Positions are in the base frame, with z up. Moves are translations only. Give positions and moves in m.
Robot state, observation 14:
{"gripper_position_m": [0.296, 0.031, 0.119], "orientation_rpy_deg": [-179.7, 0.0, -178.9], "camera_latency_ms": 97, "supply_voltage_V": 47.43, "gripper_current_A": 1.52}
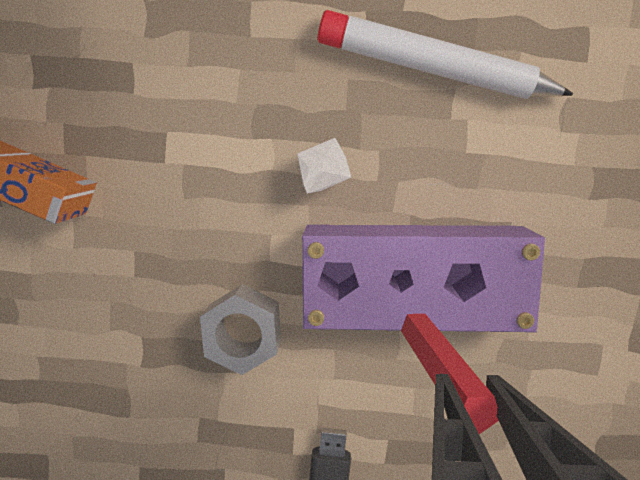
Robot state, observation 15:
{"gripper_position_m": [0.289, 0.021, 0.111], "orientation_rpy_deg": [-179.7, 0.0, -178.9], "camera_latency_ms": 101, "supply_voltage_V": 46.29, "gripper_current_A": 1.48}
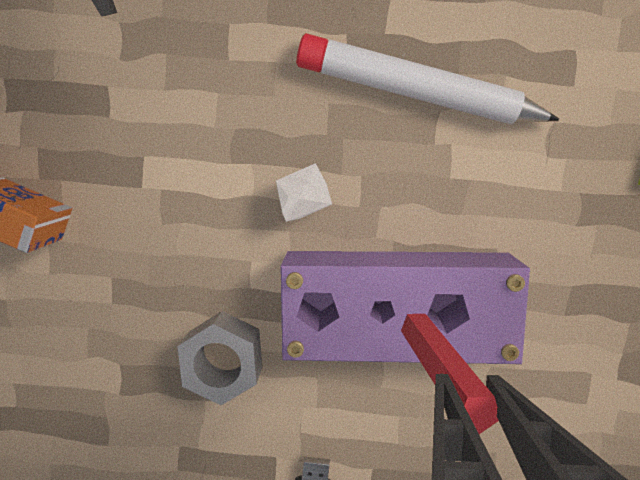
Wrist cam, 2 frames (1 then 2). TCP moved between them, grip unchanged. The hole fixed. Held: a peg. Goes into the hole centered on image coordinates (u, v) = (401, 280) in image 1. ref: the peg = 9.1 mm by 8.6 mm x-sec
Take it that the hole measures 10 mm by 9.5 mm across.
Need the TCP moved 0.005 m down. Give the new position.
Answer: [0.289, 0.021, 0.106]
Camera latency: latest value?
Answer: 101 ms
